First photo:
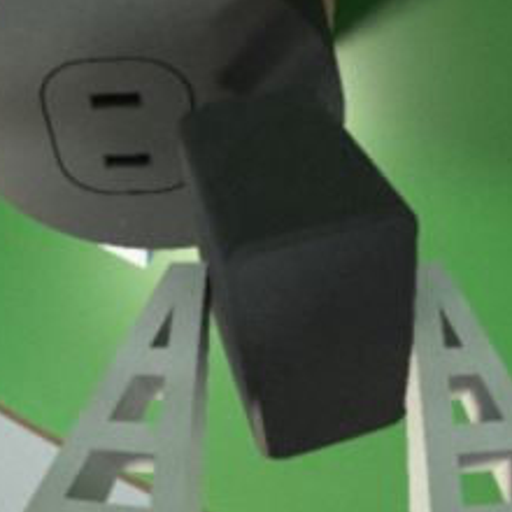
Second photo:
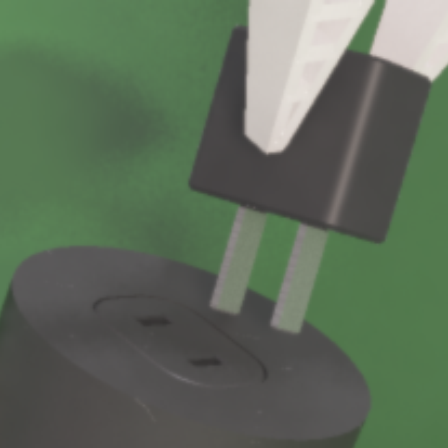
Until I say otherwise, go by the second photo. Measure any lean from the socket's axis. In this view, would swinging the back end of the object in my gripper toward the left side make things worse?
Yes
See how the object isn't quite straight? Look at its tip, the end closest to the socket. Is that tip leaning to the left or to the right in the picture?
Right
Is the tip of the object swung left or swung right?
It's swung right.
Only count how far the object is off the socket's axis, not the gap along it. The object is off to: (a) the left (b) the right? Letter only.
b
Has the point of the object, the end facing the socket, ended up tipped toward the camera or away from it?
Toward the camera
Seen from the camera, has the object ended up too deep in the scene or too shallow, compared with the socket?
Too deep
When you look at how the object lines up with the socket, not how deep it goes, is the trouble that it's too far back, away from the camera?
Yes
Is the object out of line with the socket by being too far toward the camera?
No
